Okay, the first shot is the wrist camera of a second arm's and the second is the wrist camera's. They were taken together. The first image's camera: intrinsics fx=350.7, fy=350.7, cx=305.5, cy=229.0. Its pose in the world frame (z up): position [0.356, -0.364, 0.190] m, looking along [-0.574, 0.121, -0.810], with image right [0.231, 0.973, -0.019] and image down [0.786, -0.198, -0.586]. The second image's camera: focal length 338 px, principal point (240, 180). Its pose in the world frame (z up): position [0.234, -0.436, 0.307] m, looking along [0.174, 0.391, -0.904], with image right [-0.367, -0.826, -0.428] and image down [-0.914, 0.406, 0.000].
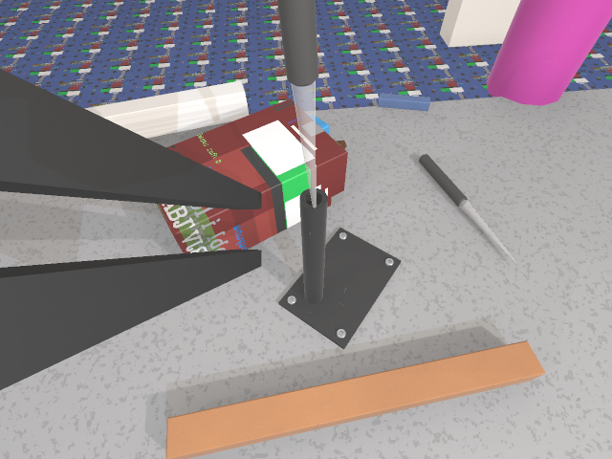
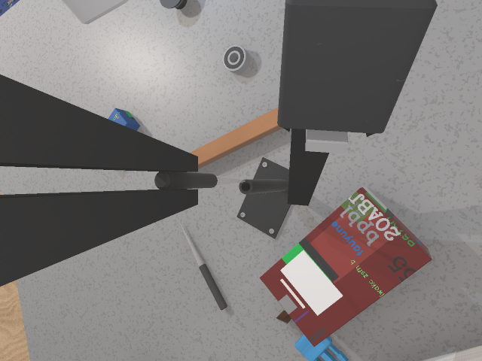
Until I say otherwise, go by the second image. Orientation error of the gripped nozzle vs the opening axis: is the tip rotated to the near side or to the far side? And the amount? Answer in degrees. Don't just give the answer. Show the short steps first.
Tip at (244, 180)
50 mm back along its center line: (212, 180)
If it were straight, that would be at (208, 181)
The difference has a component of 4.3 px to the near side
At about 1.49 px/mm, that's 4.3 / 1.49 = 2.9 mm
Its rear end leans asin(2.9 / 50) = 3° that way, so its tip points to the far side
Final answer: far side, 3°
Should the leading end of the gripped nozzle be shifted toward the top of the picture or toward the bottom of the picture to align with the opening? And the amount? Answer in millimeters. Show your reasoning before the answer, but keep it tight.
Tip at (244, 180), opening at (245, 186)
Gap along the axis ≈ 0.2 mm
Pushed straight in, it lands at (244, 180)
Its miss has a component of 5.8 px toward the top of the picture
Scale that way ≈ 1.4 px/mm
Offset = 5.8 / 1.4 = 4.1 mm
Final answer: down, 4.1 mm
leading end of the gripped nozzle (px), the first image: (314, 206)
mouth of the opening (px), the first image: (313, 198)
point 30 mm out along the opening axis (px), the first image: (313, 135)
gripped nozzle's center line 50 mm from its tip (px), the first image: (303, 83)
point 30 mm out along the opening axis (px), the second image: (226, 187)
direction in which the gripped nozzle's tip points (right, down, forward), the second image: [0.38, 0.00, 0.93]
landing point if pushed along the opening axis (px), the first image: (314, 206)
